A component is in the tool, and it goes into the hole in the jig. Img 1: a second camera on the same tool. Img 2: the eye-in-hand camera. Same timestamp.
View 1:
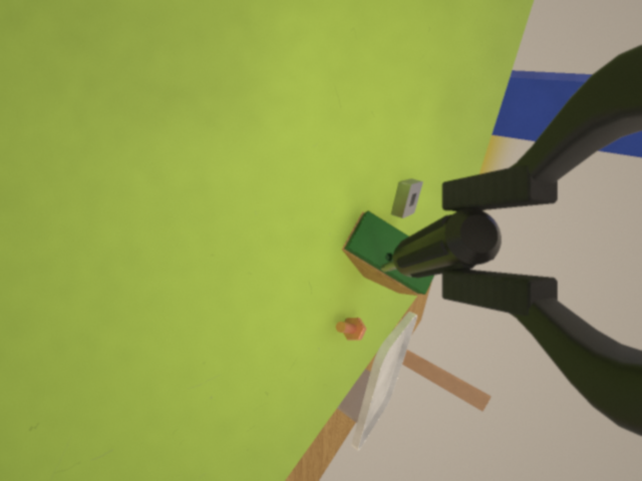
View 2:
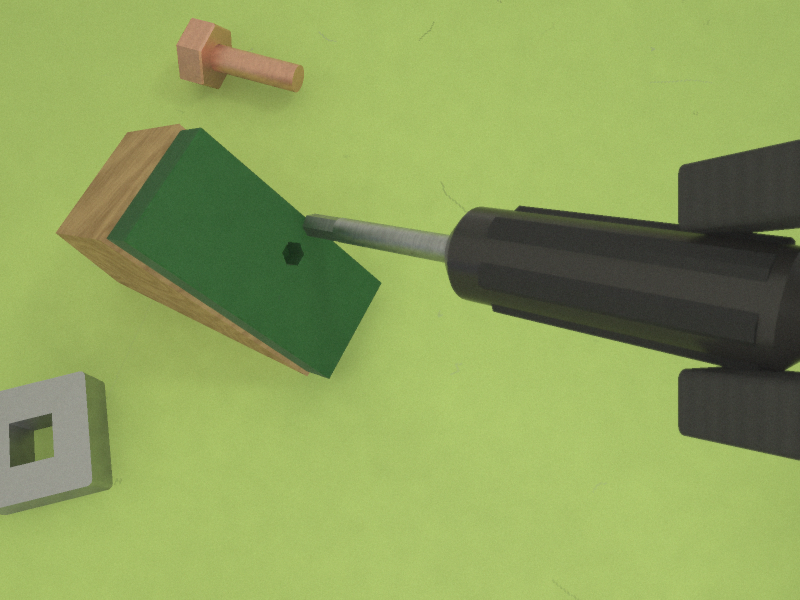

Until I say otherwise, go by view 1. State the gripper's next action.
Swing the component's back end 5° down in the image and 7° away from the camera, pivoting on its tip. Twist it 14° clockwise, as seen from its back end. Shift the component 6.3 mm up in the image and 4.1 mm away from the camera. Then slide it straight in.
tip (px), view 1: [384, 268]
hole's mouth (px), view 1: [389, 257]
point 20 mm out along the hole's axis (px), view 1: [404, 254]
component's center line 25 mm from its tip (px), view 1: [397, 263]
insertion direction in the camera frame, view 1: [-0.19, 0.12, 0.97]
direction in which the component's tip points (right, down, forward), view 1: [-0.06, 0.19, 0.98]
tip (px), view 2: [310, 224]
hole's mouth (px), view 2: [293, 253]
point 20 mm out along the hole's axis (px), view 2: [349, 260]
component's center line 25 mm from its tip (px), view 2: [394, 239]
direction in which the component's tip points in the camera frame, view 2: [-0.74, -0.19, 0.64]
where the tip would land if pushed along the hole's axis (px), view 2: [309, 224]
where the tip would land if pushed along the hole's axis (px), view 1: [384, 268]

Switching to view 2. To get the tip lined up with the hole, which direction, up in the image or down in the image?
down
